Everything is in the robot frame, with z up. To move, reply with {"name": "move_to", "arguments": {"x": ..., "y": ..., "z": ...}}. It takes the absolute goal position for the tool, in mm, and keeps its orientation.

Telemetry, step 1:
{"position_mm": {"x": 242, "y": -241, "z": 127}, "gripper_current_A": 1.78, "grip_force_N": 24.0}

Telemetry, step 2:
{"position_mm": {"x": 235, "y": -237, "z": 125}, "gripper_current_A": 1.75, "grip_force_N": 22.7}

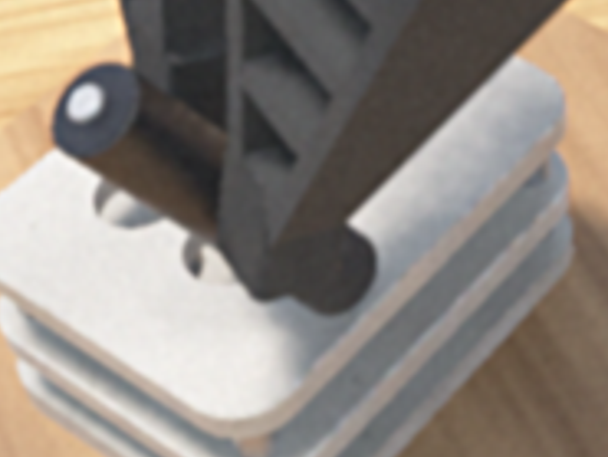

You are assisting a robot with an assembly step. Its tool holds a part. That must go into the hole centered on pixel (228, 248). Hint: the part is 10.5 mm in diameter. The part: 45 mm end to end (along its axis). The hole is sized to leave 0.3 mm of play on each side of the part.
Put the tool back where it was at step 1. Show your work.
Now at {"x": 235, "y": -237, "z": 125}
Move by {"x": 7, "y": -4, "z": 2}
x: 235 + 7 = 242
y: -237 - 4 = -241
z: 125 + 2 = 127
Final answer: {"name": "move_to", "arguments": {"x": 242, "y": -241, "z": 127}}
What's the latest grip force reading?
22.7 N
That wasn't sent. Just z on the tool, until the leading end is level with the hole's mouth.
{"name": "move_to", "arguments": {"x": 235, "y": -237, "z": 121}}
